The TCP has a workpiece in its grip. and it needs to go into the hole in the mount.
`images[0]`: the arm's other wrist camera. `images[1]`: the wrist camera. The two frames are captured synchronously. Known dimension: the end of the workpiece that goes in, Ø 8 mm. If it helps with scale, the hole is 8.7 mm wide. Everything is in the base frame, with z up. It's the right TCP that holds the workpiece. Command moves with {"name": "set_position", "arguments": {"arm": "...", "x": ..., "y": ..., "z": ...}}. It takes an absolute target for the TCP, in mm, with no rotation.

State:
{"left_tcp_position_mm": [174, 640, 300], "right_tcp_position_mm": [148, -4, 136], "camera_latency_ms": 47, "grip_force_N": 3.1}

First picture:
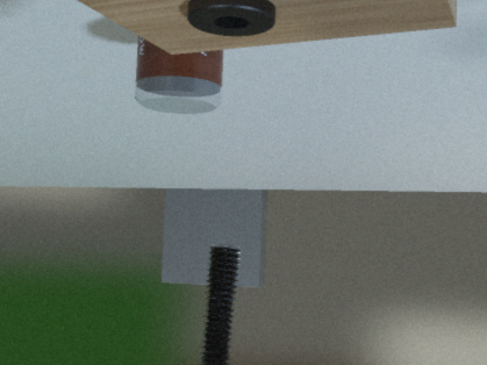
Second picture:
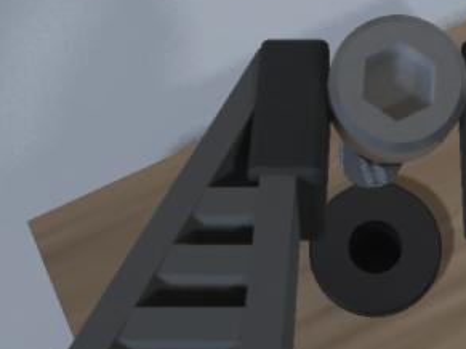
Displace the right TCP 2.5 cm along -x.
{"name": "set_position", "arguments": {"arm": "right", "x": 123, "y": -4, "z": 136}}
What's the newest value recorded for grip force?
3.1 N
